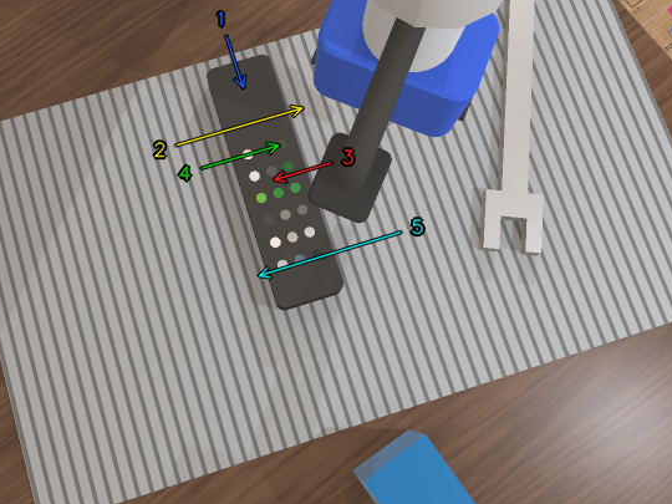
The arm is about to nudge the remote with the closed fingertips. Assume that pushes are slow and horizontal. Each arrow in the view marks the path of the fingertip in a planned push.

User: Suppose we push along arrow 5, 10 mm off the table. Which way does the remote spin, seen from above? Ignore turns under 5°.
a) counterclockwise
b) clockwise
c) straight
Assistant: b
